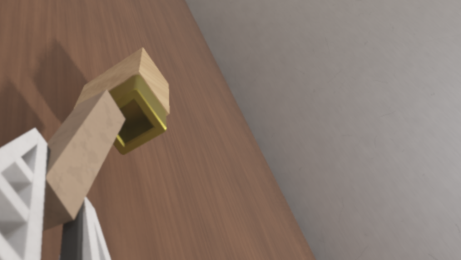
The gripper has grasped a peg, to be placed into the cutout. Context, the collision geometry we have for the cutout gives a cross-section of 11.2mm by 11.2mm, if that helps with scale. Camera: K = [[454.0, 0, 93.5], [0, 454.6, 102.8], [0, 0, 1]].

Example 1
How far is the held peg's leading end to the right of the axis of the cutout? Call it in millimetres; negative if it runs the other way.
-9
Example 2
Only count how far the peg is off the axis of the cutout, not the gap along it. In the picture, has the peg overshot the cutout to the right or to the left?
It has overshot to the left.
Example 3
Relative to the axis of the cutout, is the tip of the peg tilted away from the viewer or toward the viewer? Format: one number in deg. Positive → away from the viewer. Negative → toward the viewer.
-2
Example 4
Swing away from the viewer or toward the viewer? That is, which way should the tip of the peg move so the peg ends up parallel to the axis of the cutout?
away
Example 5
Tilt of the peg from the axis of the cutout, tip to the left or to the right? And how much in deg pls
7 degrees right
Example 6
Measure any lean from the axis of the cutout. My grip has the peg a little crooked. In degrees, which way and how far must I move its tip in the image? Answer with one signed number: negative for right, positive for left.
7°
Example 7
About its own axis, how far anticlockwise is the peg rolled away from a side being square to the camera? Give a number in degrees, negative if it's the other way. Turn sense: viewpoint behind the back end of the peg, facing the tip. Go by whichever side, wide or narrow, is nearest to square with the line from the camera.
-28
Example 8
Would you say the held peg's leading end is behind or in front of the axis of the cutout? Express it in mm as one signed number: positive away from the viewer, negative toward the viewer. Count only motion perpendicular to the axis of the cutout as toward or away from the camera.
-7
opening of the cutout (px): [129, 123]
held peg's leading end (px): [101, 111]
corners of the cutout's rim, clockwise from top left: [104, 118], [133, 100], [153, 128], [124, 144]
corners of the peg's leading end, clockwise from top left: [77, 104], [106, 89], [125, 119], [96, 132]
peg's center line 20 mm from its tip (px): [81, 142]
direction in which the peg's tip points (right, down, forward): [0.27, -0.38, 0.88]
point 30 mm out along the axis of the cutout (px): [120, 172]
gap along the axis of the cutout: 10 mm
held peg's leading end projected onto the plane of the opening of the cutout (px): [105, 98]
